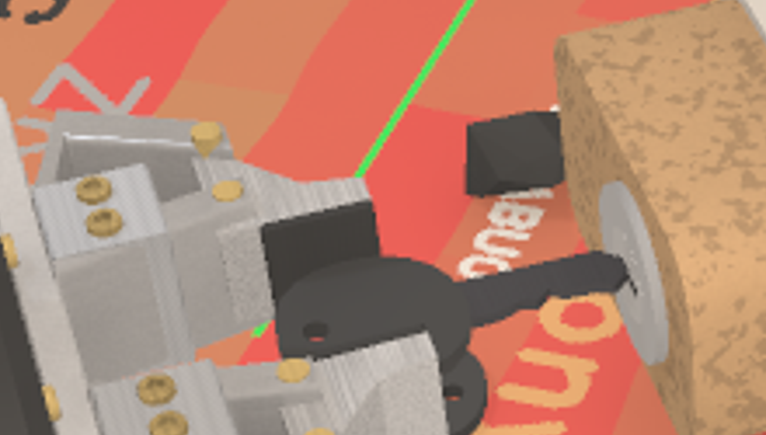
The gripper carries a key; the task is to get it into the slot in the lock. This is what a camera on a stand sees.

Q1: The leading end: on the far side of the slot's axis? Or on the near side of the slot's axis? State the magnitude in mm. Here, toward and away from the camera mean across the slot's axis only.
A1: Can't tell exactly from this view: somewhere between 8.0 mm to the near side and 3.0 mm to the far side. A closer look or another angle would help.

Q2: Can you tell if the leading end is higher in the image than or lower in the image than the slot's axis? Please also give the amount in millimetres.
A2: higher, 1.0 mm

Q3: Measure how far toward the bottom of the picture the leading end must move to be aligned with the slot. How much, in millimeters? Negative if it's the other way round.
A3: 1.0

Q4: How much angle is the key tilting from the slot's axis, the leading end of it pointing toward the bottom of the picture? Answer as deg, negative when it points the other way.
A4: 1

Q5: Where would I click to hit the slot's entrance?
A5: [627, 274]

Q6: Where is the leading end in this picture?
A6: [625, 268]

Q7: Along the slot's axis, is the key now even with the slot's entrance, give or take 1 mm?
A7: yes

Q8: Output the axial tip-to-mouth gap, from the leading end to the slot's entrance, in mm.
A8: 0.2 mm

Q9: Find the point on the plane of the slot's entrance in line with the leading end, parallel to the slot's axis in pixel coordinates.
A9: [627, 268]

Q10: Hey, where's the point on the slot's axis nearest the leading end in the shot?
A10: [626, 275]

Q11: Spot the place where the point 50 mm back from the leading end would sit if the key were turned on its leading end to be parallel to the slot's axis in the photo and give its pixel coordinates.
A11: [297, 349]
